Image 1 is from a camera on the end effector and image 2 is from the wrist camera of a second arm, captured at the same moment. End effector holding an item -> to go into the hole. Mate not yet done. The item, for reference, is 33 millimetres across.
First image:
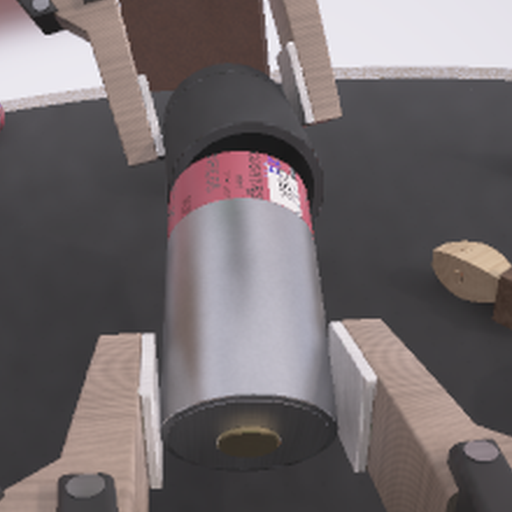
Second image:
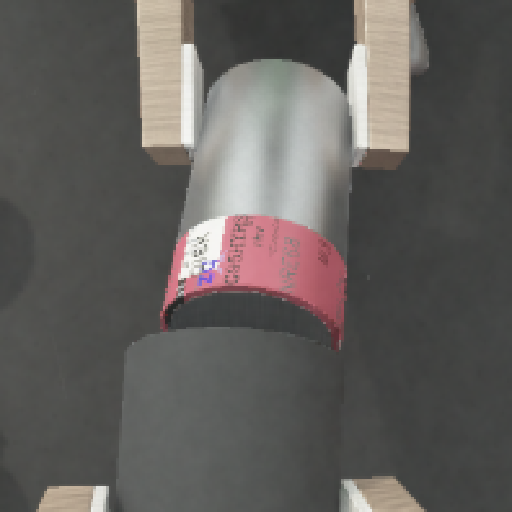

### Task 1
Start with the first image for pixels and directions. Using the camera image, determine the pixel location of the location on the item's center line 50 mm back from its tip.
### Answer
[246, 387]
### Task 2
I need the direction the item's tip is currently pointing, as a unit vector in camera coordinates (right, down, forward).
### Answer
[0.02, -0.82, 0.57]
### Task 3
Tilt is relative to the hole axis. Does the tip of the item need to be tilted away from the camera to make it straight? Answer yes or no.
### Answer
yes
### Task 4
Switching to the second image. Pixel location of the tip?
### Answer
[250, 337]
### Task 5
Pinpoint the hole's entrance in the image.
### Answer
[234, 358]
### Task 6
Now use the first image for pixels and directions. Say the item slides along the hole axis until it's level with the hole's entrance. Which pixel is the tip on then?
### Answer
[236, 195]
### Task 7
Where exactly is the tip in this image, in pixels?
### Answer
[238, 203]
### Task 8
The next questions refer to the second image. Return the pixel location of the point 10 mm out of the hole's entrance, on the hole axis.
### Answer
[236, 306]
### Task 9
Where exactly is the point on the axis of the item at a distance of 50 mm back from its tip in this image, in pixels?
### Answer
[275, 145]
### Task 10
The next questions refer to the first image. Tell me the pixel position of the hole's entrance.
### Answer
[247, 195]
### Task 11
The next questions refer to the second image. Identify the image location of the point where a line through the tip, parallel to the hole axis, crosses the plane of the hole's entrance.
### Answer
[249, 359]
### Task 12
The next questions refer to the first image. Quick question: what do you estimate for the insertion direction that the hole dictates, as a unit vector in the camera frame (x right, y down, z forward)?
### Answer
[-0.05, -0.66, 0.75]
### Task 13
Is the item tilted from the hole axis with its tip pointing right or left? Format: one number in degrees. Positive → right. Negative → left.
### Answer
7.3
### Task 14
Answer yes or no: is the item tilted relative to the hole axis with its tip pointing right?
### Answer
yes
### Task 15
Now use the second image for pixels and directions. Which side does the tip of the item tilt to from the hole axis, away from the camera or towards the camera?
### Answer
towards
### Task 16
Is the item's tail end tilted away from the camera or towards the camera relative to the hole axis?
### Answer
away
